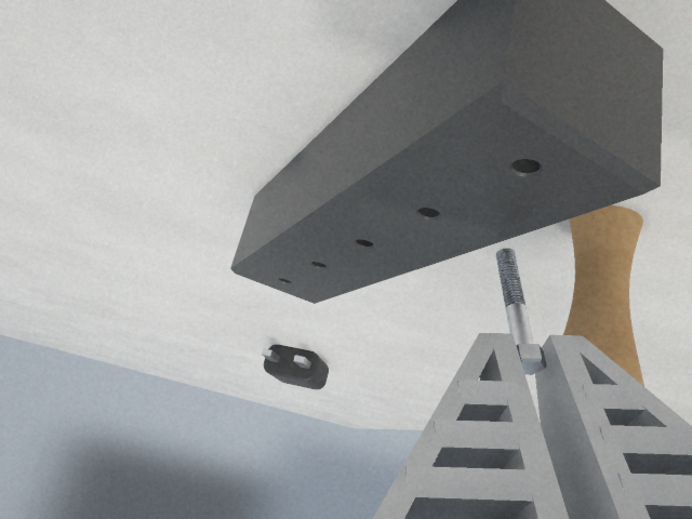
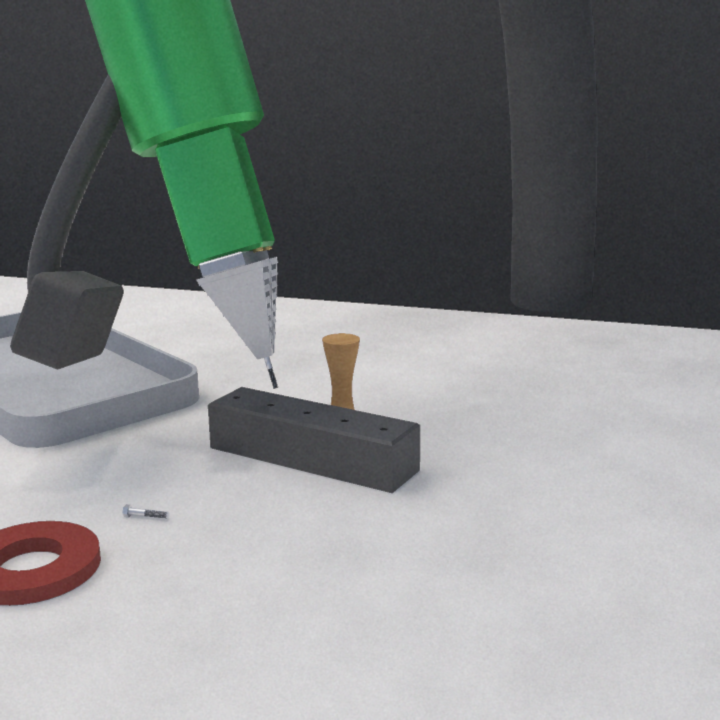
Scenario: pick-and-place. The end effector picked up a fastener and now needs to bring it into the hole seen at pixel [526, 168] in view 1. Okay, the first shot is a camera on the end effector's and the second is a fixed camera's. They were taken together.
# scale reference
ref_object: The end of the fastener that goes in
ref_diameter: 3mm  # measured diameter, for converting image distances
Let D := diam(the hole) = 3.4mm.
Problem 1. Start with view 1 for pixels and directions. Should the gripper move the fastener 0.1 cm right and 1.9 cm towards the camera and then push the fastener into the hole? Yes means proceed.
No. Swing the fastener's tail end 14° left and 13° away from the camera, pivoting on its tip. Then make that move, and push it straight in.
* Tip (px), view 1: (505, 253)
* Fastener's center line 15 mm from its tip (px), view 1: (521, 337)
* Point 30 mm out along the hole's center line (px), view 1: (495, 406)
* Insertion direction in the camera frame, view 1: [0.23, -0.91, 0.35]
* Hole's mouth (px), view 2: (236, 397)
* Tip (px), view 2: (275, 388)
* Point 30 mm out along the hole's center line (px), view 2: (233, 337)
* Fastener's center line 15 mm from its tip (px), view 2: (267, 358)
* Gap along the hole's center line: 0.3 cm
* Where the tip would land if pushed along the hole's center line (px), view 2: (276, 394)
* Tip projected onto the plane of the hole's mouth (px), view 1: (507, 234)
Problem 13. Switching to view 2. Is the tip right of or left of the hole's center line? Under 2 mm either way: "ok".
Right
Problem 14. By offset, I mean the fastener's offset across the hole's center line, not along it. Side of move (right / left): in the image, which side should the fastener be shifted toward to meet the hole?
Left
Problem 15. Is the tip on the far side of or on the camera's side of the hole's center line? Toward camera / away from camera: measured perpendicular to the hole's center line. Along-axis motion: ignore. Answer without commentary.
Far side
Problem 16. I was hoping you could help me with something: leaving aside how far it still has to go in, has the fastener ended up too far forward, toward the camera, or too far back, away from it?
back
